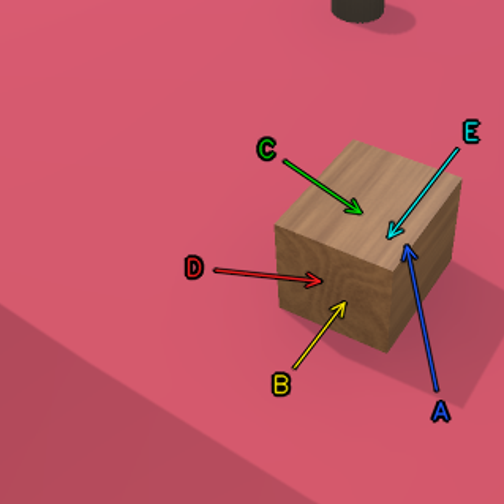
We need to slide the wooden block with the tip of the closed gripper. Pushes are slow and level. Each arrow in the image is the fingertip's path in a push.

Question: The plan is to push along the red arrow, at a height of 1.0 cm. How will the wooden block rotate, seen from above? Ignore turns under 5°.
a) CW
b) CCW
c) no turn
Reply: b
